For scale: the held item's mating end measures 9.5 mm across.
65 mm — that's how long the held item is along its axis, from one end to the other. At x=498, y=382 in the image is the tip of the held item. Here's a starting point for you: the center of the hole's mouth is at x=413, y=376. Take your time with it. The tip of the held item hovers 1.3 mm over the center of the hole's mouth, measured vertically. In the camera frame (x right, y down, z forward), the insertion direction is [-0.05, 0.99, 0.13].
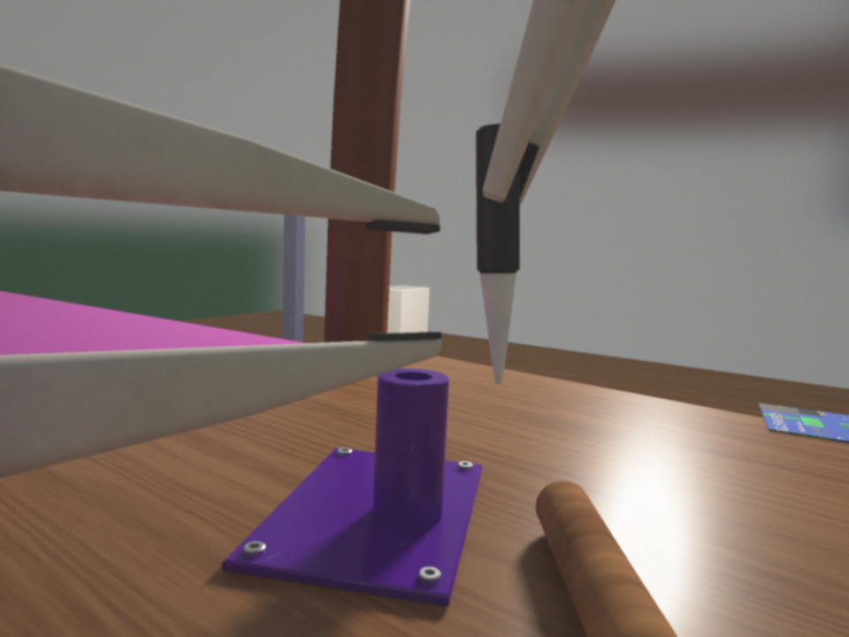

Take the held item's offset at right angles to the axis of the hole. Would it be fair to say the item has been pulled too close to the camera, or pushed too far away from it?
pulled
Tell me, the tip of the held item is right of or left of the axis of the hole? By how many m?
right, 0.0228 m
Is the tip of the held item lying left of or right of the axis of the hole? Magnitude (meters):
right, 0.0228 m
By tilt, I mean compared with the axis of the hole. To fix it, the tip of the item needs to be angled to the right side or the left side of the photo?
It needs to be angled to the left side.
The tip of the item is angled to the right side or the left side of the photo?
It is angled to the right side.
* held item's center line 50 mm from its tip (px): x=497, y=187
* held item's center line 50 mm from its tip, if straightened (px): x=511, y=186
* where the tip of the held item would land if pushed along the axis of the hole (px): x=498, y=387
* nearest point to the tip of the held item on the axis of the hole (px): x=413, y=371
